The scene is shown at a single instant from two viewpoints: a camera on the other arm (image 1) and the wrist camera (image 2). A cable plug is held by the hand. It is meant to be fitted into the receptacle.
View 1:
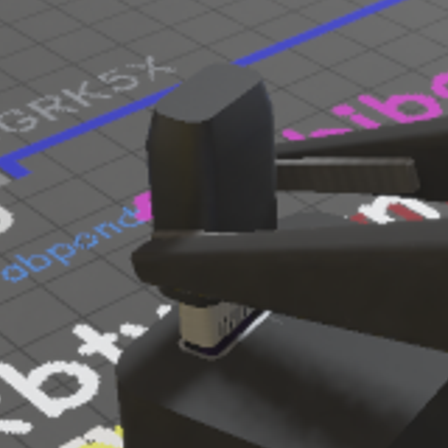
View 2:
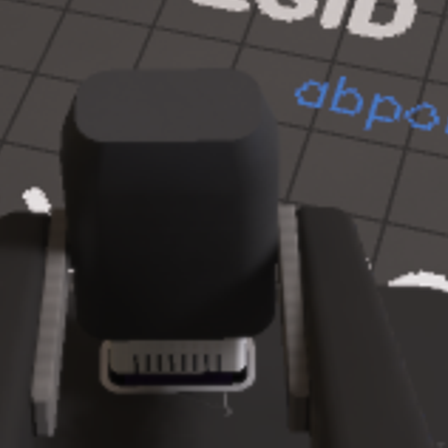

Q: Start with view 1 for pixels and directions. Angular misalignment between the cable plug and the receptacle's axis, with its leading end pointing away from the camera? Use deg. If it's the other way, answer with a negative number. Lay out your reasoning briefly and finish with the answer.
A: Leading end at (222, 319)
30 mm back along its center line: (213, 169)
If it were straight, that would be at (213, 169)
The difference has a component of 0.0 px away from the camera
At about 3.23 px/mm, that's 0.0 / 3.23 = 0.0 mm
Its back end leans asin(0.0 / 30) = 0° that way
So: 0
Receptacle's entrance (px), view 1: (226, 325)
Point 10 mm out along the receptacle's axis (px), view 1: (223, 278)
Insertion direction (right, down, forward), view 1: [0.00, 0.82, 0.57]
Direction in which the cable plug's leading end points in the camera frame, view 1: [0.00, 0.82, 0.57]
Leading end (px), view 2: (177, 351)
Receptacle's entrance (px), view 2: (177, 361)
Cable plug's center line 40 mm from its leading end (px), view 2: (169, 131)
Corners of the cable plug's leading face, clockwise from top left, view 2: (111, 330), (244, 328), (246, 372), (109, 374)
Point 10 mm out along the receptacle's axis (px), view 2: (175, 312)
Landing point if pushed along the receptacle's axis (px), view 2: (178, 356)
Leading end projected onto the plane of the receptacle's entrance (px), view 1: (222, 324)
